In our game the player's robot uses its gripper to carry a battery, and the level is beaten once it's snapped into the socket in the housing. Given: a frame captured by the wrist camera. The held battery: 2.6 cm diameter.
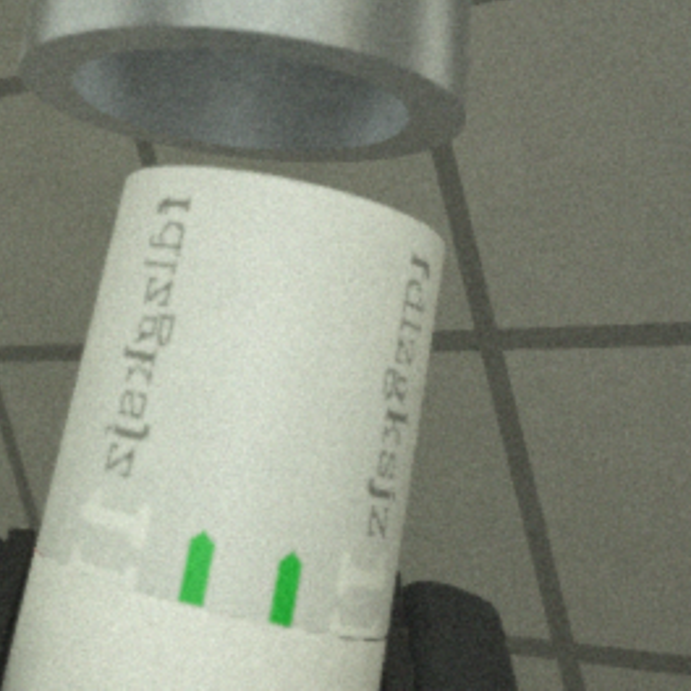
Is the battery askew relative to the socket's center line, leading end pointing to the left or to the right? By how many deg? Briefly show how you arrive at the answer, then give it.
Leading end at [283, 213]
30 mm back along its center line: [203, 611]
If it were straight, that would be at [241, 618]
The difference has a component of 38.1 px to the left
At about 13.82 px/mm, that's 38.1 / 13.82 = 2.8 mm
Its tail end leans asin(2.8 / 30) = 5° that way, so its leading end points to the right
=> right, 5°
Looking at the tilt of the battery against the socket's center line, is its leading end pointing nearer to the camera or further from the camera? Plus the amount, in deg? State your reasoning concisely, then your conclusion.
Leading end at [283, 213]
30 mm back along its center line: [203, 611]
If it were straight, that would be at [241, 618]
The difference has a component of 0.8 px nearer to the camera
At about 1.99 px/mm, that's 0.8 / 1.99 = 0.4 mm
Its tail end leans asin(0.4 / 30) = 1° that way, so its leading end points further from the camera
=> further, 1°
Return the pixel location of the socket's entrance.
[238, 105]
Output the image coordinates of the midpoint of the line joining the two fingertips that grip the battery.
[200, 580]
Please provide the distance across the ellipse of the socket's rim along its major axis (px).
337 px
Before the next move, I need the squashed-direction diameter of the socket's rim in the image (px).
95 px
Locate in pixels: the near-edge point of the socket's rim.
[240, 51]
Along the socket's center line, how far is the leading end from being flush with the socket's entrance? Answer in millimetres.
8.1 mm
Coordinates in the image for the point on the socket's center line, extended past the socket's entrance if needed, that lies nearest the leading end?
[227, 202]
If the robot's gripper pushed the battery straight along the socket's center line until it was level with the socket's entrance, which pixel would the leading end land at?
[292, 116]
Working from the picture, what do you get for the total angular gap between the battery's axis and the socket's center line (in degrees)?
5°
